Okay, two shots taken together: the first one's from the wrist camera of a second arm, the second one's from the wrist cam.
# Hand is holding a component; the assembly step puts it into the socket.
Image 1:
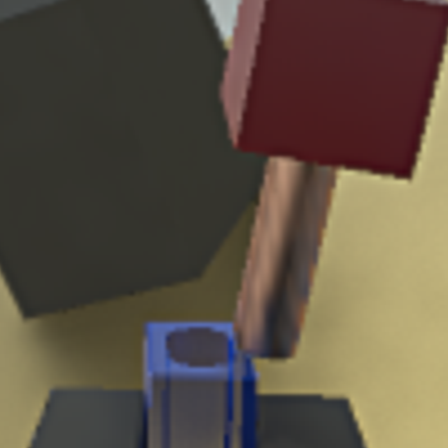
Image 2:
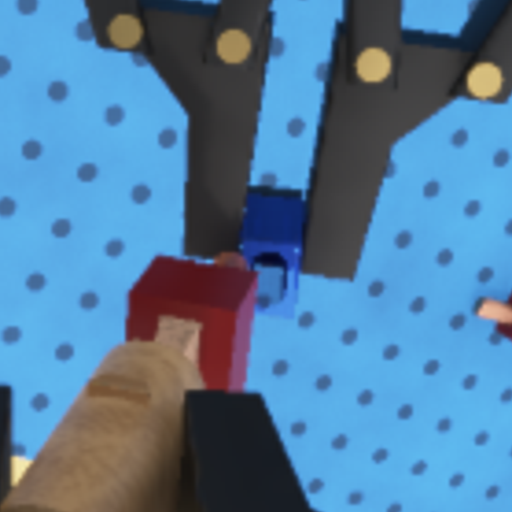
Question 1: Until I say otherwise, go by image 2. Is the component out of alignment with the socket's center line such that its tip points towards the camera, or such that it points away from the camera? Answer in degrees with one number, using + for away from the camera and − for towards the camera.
0
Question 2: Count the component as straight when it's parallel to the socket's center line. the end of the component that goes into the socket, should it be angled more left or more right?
left
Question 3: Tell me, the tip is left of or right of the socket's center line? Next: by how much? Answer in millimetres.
5.4 mm left
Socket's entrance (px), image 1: (199, 346)
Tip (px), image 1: (264, 340)
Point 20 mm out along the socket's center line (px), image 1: (207, 113)
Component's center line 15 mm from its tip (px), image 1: (301, 171)
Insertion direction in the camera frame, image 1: [-0.03, 0.93, 0.36]
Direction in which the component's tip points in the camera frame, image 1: [-0.19, 0.92, 0.35]
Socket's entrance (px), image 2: (267, 279)
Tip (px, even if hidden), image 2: (230, 277)
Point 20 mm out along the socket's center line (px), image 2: (263, 339)
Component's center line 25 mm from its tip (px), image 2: (188, 350)
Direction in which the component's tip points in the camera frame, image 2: [0.28, -0.40, 0.87]
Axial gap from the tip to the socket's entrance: 0.5 mm
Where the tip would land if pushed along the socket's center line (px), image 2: (230, 276)
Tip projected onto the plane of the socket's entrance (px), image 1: (263, 346)
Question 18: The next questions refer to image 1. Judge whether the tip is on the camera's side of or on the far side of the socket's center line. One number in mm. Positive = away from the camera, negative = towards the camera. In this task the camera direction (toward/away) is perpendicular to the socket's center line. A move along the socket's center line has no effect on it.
0.6
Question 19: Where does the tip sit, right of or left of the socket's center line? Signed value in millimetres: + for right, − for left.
5.4
